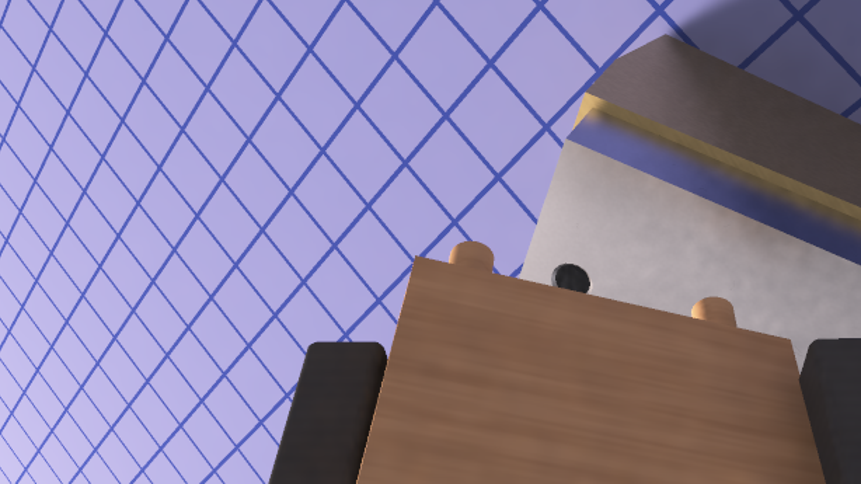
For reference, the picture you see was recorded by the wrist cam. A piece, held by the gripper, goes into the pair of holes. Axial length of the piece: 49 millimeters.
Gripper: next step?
Swing the piece's tail end 20° left and 8° closer to the camera, pivoting on its leading end. Shift the piece 13 mm right and 19 mm farther from the camera. Then push it straight in.
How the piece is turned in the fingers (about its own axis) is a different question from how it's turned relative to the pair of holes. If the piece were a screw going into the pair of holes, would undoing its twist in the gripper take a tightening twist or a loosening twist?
It would take a loosening twist of 18 degrees.
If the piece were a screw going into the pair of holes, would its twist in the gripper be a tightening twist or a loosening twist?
It would be a tightening twist of 18 degrees.
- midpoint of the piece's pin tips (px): (595, 282)
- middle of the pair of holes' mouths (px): (665, 325)
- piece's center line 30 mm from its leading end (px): (597, 462)
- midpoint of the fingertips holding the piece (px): (596, 375)
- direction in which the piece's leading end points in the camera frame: [0.01, -0.54, 0.84]
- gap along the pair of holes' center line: 24 mm
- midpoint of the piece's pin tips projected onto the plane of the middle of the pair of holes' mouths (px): (632, 212)
